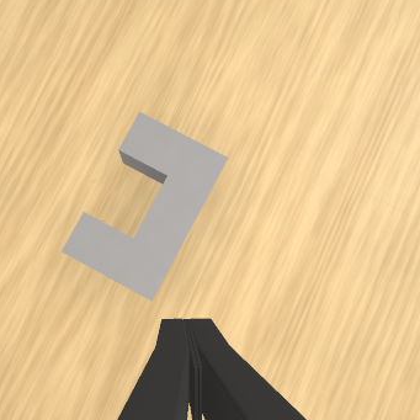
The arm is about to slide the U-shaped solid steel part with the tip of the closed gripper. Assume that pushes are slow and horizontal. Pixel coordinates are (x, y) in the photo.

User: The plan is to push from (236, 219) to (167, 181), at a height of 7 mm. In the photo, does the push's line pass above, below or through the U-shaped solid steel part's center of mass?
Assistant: Above it

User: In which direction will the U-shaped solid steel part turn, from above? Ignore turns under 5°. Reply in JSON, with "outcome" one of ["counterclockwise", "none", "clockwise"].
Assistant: {"outcome": "counterclockwise"}
